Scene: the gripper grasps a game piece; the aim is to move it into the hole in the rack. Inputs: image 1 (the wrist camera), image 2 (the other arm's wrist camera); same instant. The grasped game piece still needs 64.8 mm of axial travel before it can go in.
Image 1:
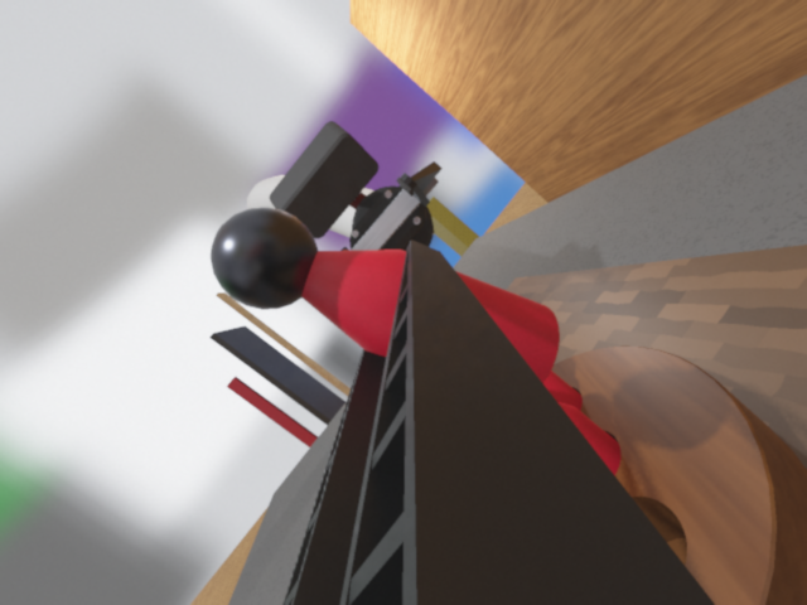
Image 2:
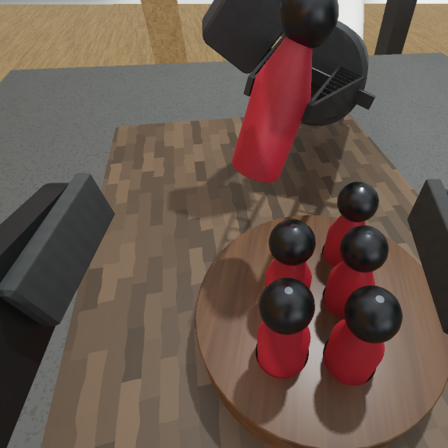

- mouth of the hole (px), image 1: [636, 542]
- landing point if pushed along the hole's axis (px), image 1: [691, 488]
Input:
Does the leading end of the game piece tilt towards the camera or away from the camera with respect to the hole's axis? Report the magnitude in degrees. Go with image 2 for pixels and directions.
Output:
towards, 10°
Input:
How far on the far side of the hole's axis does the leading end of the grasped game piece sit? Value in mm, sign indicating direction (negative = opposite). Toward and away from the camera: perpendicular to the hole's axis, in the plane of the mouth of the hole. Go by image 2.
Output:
-2
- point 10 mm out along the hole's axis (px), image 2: [291, 238]
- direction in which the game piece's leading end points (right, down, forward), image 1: [0.92, 0.33, 0.21]
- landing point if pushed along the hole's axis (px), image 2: [257, 249]
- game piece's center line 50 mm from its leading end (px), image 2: [290, 67]
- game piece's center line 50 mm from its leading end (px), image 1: [350, 288]
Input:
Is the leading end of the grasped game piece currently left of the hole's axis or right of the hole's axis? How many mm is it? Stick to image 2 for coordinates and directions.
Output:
left, 22 mm
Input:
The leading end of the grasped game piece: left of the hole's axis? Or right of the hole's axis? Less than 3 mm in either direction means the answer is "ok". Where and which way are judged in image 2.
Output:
left
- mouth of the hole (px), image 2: [290, 248]
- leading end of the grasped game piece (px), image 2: [255, 169]
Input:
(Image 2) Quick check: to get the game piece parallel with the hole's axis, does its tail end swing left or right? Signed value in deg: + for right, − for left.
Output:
-18
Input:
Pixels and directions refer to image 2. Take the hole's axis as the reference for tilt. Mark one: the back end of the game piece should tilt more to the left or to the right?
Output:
left
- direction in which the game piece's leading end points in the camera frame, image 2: [-0.35, 0.75, 0.56]
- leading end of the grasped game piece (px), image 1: [527, 350]
